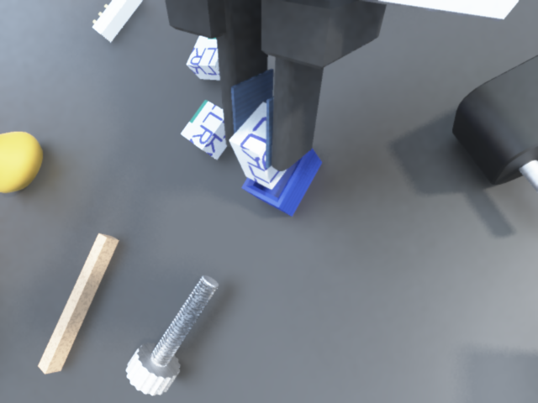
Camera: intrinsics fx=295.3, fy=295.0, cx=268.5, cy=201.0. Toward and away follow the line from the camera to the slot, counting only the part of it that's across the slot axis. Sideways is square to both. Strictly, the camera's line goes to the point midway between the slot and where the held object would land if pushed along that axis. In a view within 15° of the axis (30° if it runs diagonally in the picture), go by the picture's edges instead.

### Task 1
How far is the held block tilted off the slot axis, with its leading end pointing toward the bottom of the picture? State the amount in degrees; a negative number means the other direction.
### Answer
17
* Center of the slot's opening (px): (275, 168)
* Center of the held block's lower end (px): (272, 165)
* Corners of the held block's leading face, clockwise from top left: (274, 142), (299, 153), (271, 189), (246, 176)
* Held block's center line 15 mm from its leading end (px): (264, 139)
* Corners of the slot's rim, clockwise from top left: (274, 142), (301, 152), (276, 197), (250, 184)
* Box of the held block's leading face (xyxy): [246, 142, 299, 189]
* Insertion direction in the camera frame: [0.43, 0.29, 0.86]
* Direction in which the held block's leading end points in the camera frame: [0.20, 0.48, 0.85]
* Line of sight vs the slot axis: 34 deg
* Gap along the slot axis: 3.3 mm
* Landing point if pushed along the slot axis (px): (276, 168)
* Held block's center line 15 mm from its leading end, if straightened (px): (254, 147)
